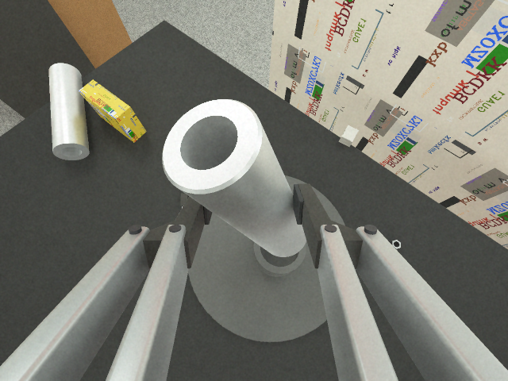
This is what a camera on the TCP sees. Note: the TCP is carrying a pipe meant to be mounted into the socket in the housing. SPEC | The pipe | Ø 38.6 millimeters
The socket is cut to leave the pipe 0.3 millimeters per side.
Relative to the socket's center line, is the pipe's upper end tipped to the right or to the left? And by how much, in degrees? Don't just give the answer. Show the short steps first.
Bottom at (283, 232)
50 mm back along its center line: (268, 214)
If it were straight, that would be at (291, 214)
The difference has a component of 23.2 px to the left
At about 1.59 px/mm, that's 23.2 / 1.59 = 14.6 mm
Its upper end leans asin(14.6 / 50) = 17° that way, so its bottom points to the right
Final answer: left, 17°
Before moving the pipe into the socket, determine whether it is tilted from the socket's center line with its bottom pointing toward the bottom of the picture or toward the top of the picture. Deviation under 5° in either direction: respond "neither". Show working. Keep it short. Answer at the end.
Bottom at (283, 232)
50 mm back along its center line: (268, 214)
If it were straight, that would be at (291, 214)
The difference has a component of 1.9 px toward the top of the picture
At about 1.53 px/mm, that's 1.9 / 1.53 = 1.2 mm
Its upper end leans asin(1.2 / 50) = 1° that way, so its bottom points toward the bottom of the picture
Final answer: neither
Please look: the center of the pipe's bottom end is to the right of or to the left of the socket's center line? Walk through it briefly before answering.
Bottom at (283, 232), socket at (279, 246)
Gap along the axis ≈ 55.7 mm
Pushed straight in, it lands at (277, 244)
Its miss has a component of 2.1 px to the left
Scale that way ≈ 1.01 px/mm
Offset = 2.1 / 1.01 = 2.1 mm
Final answer: left
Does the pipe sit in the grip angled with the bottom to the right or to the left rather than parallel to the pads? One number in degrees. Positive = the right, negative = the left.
17
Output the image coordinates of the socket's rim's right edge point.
(299, 246)
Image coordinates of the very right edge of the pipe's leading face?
(307, 230)
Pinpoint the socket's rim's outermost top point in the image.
(279, 227)
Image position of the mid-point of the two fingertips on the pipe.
(253, 194)
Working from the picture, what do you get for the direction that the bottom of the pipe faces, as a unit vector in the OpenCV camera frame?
[0.29, 0.37, 0.88]
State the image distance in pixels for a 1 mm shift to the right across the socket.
1.0
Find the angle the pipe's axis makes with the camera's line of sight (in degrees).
17°
